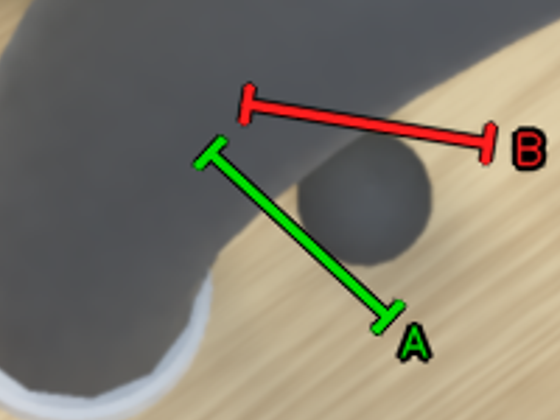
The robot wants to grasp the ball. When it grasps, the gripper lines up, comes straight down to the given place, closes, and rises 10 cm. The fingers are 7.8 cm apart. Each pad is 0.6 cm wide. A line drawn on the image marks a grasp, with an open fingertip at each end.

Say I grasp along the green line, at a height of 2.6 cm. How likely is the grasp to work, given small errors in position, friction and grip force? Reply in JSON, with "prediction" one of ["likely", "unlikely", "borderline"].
{"prediction": "unlikely"}
